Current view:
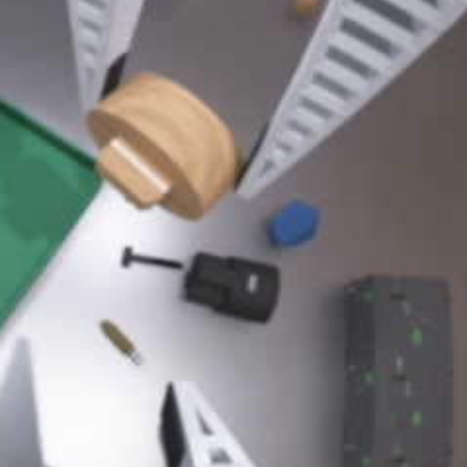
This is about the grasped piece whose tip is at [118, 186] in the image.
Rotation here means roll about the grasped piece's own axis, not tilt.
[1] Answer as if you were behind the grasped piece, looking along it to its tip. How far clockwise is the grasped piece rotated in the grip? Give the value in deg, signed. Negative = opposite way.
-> -8

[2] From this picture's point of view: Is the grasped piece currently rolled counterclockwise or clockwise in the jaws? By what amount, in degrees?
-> 8° clockwise
